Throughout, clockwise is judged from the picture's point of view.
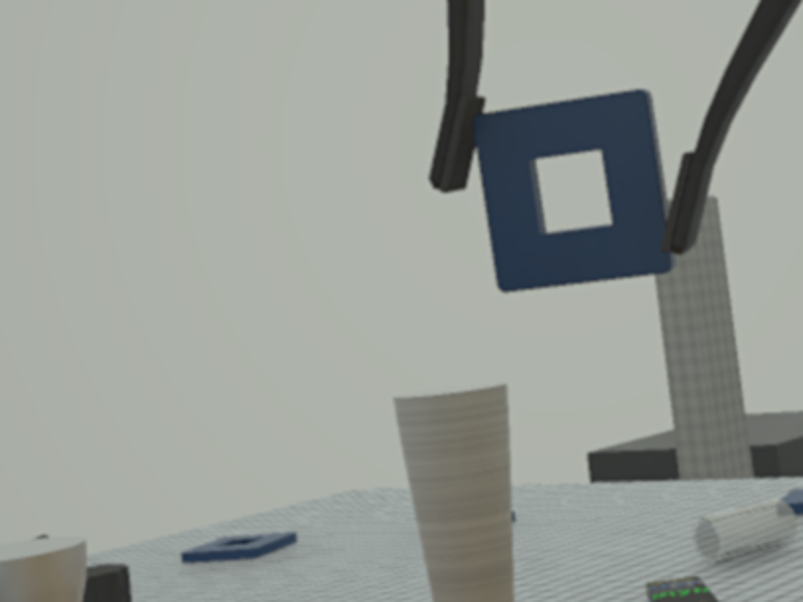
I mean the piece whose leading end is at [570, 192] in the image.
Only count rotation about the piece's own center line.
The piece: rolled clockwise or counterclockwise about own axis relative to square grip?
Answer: counterclockwise
